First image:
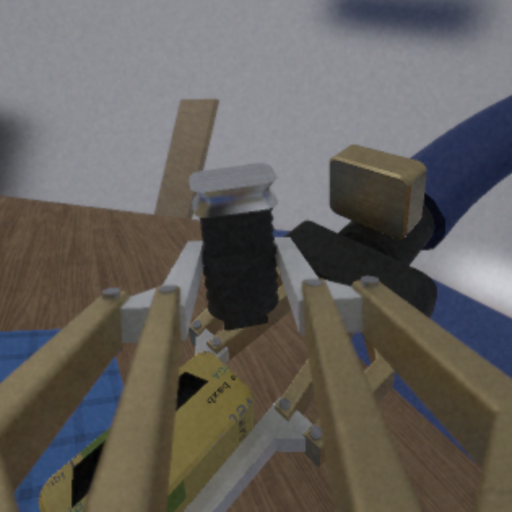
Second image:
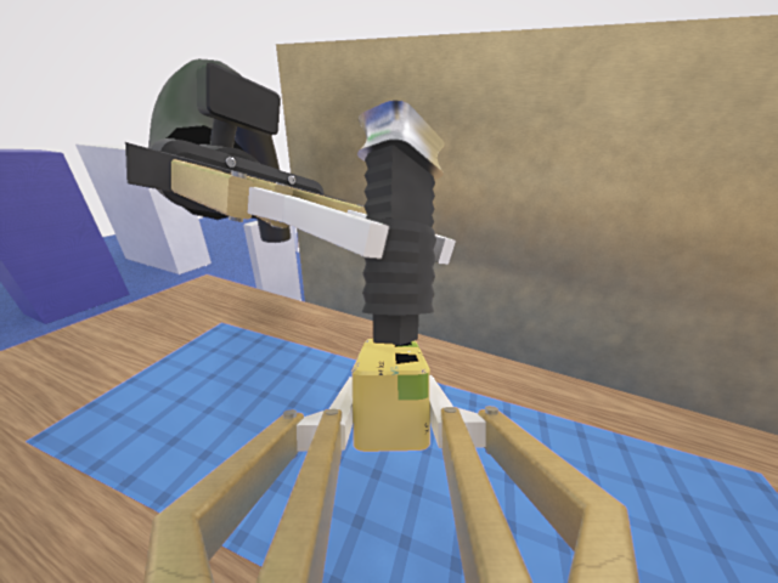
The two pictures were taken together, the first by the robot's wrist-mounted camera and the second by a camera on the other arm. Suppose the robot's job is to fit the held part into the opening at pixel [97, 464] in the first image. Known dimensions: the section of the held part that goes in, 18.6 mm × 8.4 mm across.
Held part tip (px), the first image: [244, 319]
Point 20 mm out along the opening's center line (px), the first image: [85, 426]
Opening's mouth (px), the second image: [402, 343]
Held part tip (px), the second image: [398, 341]
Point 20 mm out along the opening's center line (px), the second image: [402, 309]
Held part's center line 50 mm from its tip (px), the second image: [402, 192]
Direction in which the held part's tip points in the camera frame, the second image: [-0.02, 1.00, 0.06]
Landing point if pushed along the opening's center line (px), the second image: [399, 382]
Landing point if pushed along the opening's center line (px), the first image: [246, 344]
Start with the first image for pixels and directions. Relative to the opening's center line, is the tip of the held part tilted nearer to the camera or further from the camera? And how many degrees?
Nearer, 2 degrees
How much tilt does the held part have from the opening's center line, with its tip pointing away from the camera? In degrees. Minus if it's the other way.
-2
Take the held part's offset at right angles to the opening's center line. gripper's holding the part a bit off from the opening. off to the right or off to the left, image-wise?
to the right
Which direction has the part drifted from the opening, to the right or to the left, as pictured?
It has drifted to the right.
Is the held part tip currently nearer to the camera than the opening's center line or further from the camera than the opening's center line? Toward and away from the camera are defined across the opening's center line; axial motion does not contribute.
Further
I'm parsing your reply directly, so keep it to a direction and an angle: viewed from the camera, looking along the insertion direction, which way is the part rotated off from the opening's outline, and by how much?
clockwise 36°
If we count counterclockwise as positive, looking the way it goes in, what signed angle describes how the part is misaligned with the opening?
-36°
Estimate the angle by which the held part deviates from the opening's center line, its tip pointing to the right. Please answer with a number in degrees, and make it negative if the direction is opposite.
1
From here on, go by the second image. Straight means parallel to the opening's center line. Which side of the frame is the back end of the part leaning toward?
Right
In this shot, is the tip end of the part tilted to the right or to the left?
It's tilted to the left.
